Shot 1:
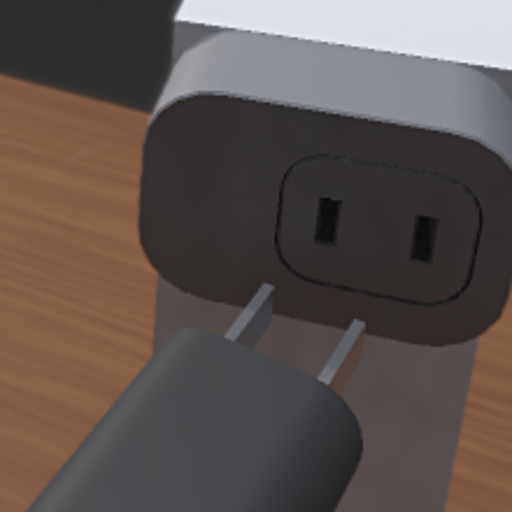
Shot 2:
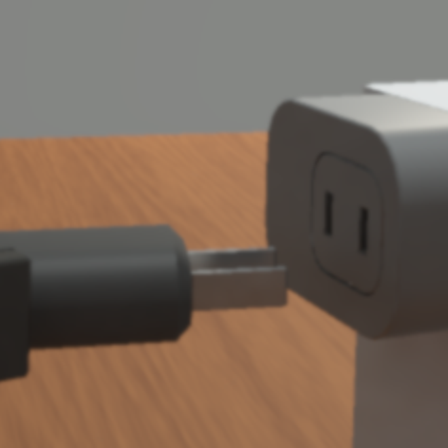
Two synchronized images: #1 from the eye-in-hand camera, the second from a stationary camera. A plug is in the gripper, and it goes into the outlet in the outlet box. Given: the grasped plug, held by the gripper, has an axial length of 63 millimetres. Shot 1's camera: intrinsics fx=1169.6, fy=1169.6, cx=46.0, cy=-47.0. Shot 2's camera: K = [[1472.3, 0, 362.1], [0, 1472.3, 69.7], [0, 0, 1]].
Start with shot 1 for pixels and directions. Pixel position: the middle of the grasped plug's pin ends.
(312, 319)
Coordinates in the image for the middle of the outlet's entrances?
(375, 231)
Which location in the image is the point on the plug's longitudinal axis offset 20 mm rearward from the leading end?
(249, 413)
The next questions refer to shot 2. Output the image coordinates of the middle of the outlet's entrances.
(345, 222)
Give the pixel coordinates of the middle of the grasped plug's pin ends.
(281, 276)
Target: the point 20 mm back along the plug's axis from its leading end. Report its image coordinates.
(161, 281)
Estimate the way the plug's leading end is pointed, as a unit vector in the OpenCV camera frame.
[0.98, -0.02, 0.20]
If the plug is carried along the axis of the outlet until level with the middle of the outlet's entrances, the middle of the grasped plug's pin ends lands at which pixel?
(326, 271)
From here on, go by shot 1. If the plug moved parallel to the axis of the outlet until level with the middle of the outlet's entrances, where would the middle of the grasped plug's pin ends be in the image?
(318, 281)
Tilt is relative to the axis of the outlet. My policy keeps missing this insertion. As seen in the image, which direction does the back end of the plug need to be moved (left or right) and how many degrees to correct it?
Right, 16 degrees
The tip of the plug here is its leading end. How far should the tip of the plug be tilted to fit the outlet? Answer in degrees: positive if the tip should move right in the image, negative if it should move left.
-16°
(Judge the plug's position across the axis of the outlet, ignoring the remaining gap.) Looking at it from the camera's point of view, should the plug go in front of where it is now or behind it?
front
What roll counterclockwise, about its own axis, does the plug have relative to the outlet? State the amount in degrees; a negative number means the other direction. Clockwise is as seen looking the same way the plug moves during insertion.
0
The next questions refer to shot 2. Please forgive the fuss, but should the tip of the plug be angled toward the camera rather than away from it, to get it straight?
No
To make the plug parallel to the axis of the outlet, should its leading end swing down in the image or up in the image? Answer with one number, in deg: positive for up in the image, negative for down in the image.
3
